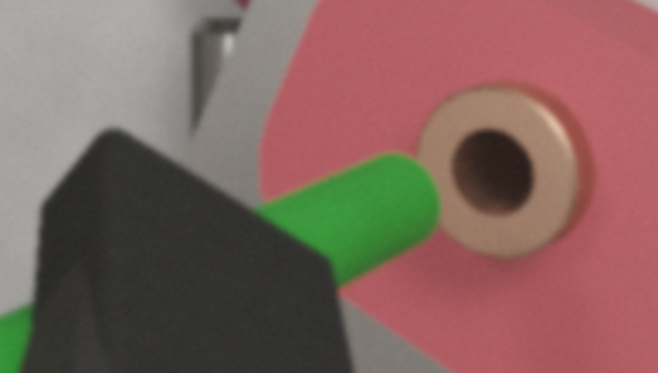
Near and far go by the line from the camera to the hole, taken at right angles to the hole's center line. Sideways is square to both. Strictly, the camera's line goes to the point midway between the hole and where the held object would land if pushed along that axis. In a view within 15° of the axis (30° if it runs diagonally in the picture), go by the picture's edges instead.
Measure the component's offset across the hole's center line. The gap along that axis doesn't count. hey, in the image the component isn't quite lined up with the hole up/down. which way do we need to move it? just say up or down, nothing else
down
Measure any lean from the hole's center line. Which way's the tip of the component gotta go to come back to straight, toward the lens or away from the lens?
Away
